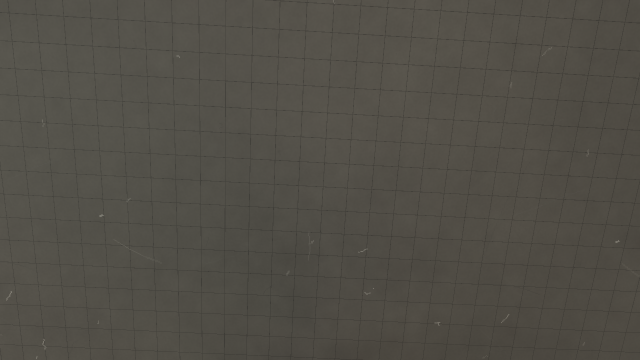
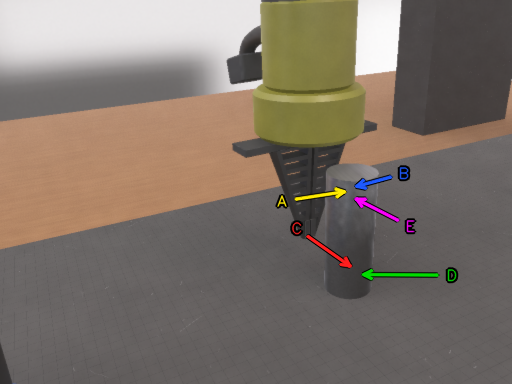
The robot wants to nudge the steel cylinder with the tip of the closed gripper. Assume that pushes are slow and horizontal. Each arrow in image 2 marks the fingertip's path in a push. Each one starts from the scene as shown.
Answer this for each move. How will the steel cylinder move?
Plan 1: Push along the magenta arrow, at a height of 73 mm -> It starts to tip over.
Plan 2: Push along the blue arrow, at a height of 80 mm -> It starts to tip over.
